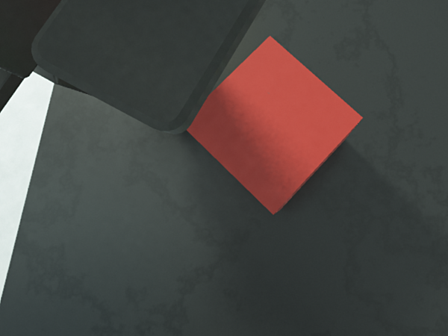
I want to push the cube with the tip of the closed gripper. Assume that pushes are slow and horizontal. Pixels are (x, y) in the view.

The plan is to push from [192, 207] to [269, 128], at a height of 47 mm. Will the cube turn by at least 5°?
No
